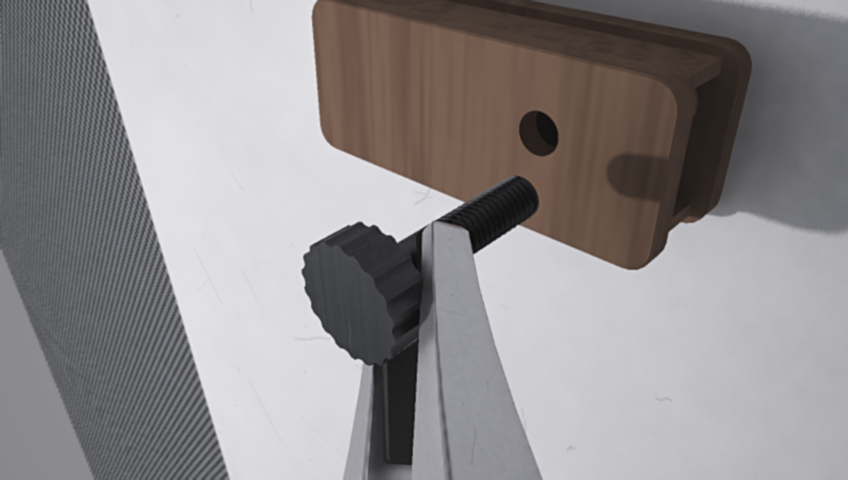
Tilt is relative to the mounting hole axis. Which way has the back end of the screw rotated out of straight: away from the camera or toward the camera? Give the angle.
Away from the camera, 2°
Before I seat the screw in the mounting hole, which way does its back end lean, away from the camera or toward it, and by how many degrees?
Away from the camera, by 2 degrees.
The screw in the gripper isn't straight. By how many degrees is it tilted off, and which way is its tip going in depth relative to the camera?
2°, tip toward the camera
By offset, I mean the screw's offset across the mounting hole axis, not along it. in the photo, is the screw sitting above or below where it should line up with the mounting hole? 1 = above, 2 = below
2
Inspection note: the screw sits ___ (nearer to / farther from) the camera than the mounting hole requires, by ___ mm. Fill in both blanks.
Nearer to, 1.6 mm
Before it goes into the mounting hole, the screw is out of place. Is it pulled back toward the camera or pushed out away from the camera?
Pulled back
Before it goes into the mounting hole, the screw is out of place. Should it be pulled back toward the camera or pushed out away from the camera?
Pushed out
